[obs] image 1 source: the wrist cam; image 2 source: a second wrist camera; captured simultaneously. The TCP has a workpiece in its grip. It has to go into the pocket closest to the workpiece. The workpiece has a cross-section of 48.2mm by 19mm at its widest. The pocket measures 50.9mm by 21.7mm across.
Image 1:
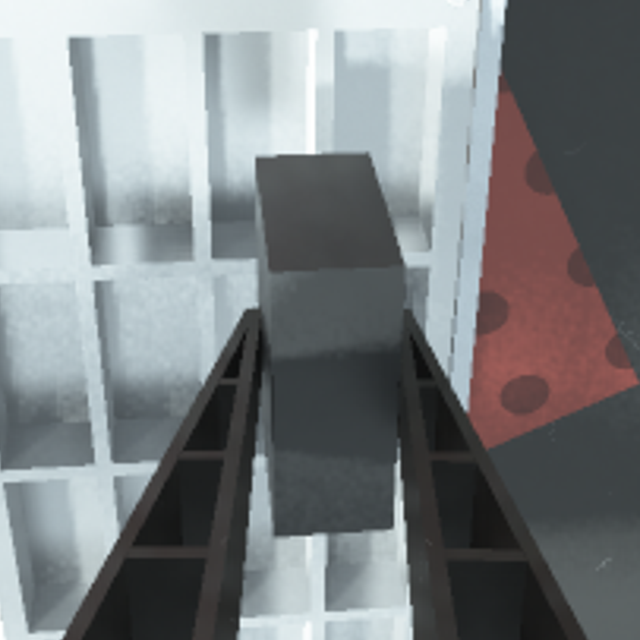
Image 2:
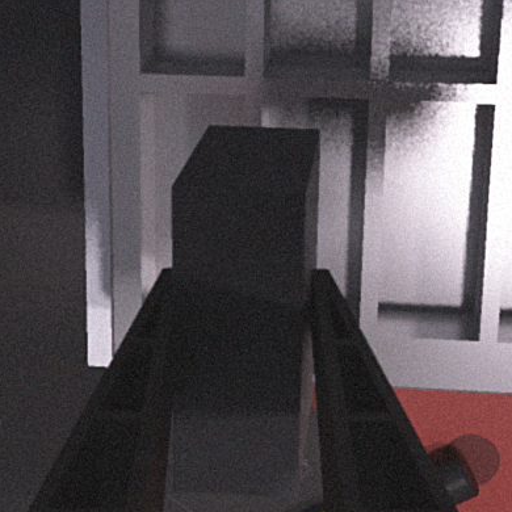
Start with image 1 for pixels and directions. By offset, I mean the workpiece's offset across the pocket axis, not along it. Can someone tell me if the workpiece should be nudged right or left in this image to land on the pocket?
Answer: It should be nudged left.
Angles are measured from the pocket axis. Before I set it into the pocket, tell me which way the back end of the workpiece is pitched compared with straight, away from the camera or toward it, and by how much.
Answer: Toward the camera by 2°
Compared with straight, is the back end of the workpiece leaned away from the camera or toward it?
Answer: Toward the camera
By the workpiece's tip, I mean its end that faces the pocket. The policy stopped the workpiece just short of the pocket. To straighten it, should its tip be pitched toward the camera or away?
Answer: Its tip should be pitched toward the camera.
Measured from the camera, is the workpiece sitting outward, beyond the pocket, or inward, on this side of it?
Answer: Outward
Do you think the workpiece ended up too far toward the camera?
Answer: No
